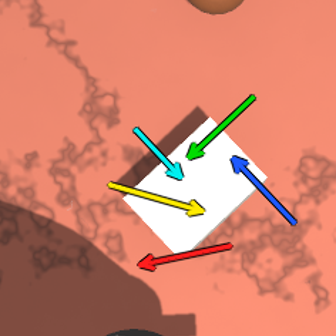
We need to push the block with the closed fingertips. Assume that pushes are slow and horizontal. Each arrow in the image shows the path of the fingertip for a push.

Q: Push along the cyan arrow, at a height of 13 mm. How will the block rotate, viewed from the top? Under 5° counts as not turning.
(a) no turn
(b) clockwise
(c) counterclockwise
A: a
